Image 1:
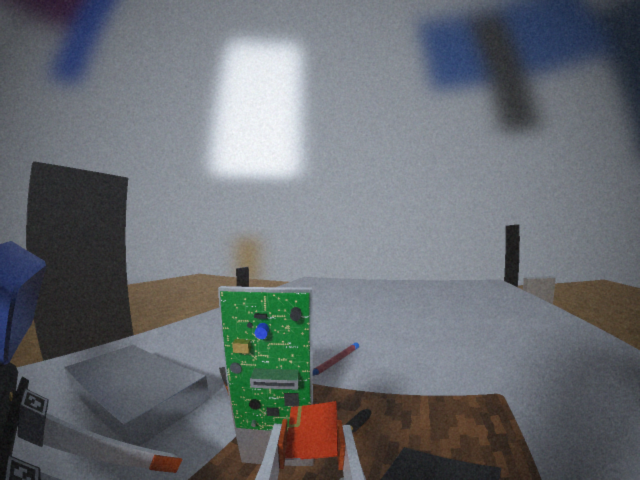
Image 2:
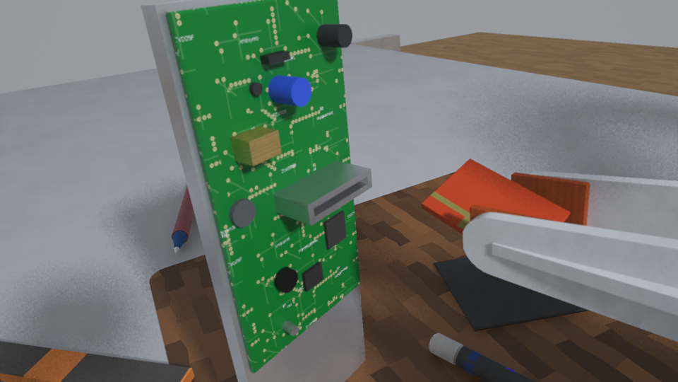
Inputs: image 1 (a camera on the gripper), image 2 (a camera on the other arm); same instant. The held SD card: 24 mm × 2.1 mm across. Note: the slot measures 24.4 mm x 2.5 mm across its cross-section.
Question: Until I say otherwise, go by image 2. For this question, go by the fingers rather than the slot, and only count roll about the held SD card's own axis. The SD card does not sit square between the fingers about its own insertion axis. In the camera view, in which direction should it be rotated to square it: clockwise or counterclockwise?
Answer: Clockwise
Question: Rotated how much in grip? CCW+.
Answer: +17°
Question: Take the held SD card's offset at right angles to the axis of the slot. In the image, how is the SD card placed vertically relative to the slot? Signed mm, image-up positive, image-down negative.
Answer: +11.5 mm
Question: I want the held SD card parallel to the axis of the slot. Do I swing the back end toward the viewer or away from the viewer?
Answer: toward
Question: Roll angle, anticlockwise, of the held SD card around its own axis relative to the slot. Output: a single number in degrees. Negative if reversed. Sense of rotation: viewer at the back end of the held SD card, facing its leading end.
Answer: 16
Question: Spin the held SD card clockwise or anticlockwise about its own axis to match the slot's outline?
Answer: clockwise
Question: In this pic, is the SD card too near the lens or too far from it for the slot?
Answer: Too far
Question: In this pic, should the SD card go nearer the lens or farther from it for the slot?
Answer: Nearer
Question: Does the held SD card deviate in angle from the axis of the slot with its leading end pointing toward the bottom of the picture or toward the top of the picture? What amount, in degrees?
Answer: 16° up
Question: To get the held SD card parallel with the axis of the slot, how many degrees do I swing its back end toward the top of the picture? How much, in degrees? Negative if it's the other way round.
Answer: 16
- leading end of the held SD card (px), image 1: (313, 405)
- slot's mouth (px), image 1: (273, 384)
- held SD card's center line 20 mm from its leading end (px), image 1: (311, 436)
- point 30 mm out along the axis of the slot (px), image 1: (267, 414)
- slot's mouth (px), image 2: (342, 195)
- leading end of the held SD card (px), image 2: (446, 182)
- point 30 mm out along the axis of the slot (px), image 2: (434, 222)
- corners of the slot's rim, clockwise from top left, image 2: (313, 208), (367, 176), (368, 183), (314, 216)
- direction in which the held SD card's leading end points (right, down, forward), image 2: [-0.71, -0.49, 0.50]
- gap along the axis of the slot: 21.0 mm
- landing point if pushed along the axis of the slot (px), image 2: (387, 168)
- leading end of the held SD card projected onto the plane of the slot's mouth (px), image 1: (312, 385)
